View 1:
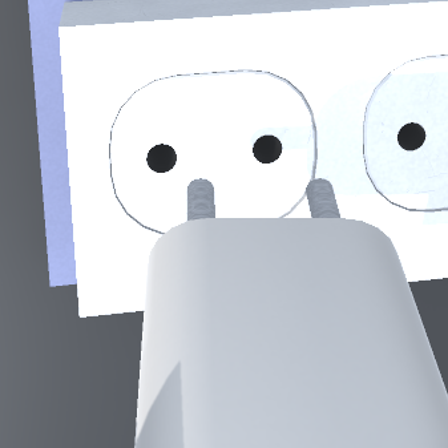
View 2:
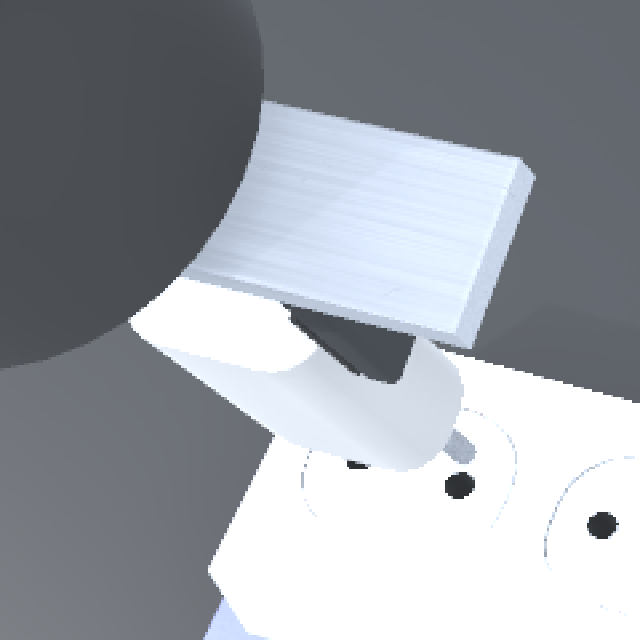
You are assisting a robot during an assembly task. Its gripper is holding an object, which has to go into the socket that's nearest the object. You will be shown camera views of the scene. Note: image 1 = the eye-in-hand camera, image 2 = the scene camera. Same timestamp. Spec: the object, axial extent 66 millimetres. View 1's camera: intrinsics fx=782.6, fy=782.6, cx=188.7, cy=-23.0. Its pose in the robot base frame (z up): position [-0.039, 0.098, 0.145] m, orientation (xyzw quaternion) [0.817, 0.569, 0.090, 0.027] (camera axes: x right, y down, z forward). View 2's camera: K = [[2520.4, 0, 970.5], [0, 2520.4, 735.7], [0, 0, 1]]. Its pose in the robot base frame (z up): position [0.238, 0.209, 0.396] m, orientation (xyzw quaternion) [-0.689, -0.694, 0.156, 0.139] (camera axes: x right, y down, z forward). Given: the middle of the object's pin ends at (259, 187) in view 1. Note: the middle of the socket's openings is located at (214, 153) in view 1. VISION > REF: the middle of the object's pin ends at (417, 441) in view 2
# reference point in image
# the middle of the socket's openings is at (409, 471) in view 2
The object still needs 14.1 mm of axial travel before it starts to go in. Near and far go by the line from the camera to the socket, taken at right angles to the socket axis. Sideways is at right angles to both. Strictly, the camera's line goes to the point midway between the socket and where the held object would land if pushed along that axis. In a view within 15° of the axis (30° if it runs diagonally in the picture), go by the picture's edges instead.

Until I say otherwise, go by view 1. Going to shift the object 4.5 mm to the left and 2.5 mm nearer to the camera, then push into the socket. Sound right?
Not yet. Tilt the object's back end 11° to the right and 10° nearer to the camera, pivoting on its leading end. Then make that move, and push it straight in.
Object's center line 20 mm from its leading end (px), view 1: (271, 278)
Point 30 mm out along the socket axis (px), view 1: (246, 232)
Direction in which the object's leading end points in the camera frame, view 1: [0.00, -0.37, 0.93]
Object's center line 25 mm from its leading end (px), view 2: (352, 388)
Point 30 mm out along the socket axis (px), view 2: (368, 379)
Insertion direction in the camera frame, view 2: [0.02, 0.41, 0.91]
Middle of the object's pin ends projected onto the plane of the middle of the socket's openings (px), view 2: (434, 482)
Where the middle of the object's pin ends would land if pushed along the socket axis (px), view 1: (243, 155)

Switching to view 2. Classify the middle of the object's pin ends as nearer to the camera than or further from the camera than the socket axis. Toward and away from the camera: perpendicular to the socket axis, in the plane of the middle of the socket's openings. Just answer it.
Nearer
